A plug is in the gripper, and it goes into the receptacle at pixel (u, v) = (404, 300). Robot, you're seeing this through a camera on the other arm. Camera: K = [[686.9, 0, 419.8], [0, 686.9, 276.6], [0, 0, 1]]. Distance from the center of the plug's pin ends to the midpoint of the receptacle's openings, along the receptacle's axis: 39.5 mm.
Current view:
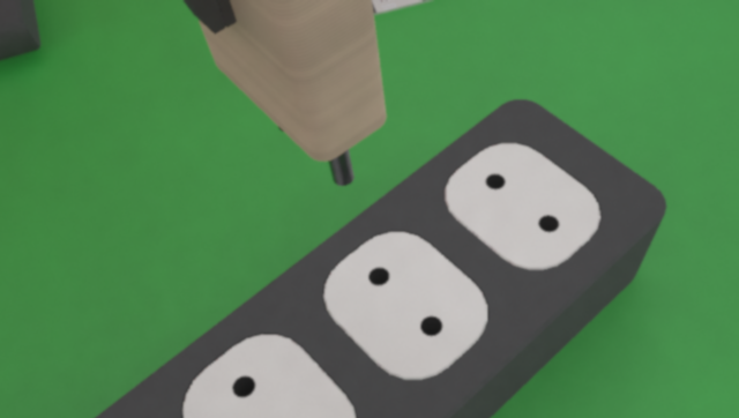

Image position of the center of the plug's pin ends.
(315,151)

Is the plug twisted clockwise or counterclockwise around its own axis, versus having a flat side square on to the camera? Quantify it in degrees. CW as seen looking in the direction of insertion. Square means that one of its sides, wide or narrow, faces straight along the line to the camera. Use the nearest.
counterclockwise, 25°

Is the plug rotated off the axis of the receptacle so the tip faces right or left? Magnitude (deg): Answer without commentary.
0°

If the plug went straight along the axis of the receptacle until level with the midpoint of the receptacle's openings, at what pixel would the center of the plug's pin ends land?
(342,251)

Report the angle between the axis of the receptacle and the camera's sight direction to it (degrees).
28°

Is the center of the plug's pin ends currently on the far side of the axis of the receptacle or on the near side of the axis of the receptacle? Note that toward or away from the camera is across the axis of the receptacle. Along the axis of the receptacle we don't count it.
far side

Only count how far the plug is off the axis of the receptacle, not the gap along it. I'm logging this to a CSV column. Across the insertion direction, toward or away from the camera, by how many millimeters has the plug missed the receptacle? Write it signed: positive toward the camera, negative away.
-17.5

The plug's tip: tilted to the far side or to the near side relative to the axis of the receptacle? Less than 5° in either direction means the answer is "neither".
neither

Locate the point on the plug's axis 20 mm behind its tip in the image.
(295,79)

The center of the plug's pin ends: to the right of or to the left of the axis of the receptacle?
left

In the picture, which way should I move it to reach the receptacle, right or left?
right

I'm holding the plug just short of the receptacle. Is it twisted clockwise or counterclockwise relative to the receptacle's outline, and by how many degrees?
Clockwise, 2 degrees.

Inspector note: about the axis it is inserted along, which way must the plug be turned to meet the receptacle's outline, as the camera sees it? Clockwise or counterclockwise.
counterclockwise

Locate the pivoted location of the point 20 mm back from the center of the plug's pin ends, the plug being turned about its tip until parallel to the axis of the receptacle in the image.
(295,79)

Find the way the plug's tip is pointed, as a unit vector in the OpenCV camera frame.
[0.04, 0.49, 0.87]

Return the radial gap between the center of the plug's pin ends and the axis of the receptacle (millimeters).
21.6 mm
